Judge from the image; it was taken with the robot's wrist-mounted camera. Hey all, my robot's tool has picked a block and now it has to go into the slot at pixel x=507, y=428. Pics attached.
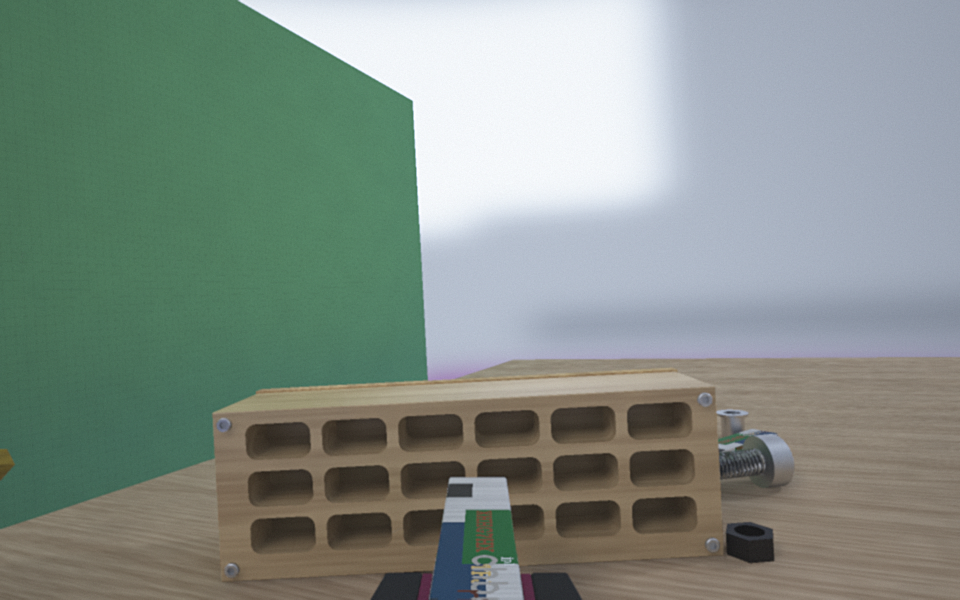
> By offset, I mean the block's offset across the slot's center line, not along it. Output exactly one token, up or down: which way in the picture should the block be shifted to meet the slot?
up
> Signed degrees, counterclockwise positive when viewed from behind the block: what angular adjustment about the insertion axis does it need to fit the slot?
+3
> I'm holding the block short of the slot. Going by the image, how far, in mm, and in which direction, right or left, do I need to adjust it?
12.9 mm, right
